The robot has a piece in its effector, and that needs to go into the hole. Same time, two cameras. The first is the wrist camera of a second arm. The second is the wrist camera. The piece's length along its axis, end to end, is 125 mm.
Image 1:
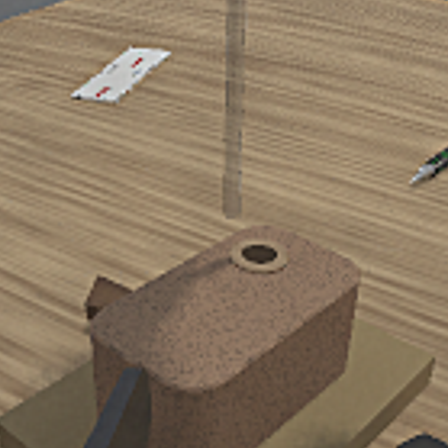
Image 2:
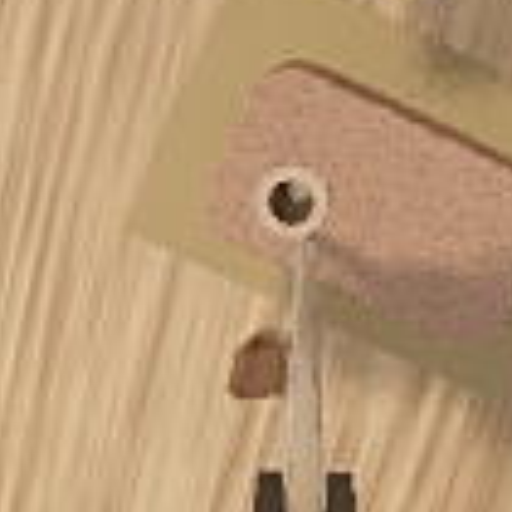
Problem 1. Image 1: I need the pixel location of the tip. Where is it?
(231, 214)

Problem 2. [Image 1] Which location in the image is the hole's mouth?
(259, 254)

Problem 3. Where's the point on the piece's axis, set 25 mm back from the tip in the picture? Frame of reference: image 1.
(233, 129)

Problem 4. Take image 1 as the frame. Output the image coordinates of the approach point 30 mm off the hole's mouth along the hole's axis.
(267, 155)

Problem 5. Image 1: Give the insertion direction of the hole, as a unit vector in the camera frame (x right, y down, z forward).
[-0.09, 0.84, 0.53]

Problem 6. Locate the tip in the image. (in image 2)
(307, 251)

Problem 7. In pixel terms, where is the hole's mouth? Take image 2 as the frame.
(291, 202)

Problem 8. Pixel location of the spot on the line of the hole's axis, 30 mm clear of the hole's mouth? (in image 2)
(281, 233)

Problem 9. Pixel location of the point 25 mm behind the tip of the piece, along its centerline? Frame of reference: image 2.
(306, 285)

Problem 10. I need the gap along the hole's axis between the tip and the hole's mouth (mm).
13.1

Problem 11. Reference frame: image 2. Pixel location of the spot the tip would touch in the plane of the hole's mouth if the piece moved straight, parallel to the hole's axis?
(309, 236)

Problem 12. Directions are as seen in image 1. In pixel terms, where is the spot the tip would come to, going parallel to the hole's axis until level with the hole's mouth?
(229, 256)

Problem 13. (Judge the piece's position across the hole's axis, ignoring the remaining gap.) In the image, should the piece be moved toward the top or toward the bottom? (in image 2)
Top

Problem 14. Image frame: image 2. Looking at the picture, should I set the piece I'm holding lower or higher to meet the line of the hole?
higher

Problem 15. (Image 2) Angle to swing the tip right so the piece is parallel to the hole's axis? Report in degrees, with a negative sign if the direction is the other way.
3

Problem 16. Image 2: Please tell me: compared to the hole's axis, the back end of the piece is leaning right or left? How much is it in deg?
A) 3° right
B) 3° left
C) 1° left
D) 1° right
A

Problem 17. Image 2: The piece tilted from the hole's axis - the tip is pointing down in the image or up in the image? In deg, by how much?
1° up

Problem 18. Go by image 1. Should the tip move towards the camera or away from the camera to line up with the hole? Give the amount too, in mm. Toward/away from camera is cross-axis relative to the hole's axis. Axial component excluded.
2.2 mm away

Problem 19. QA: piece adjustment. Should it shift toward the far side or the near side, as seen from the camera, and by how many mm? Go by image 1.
Far side, 2.2 mm
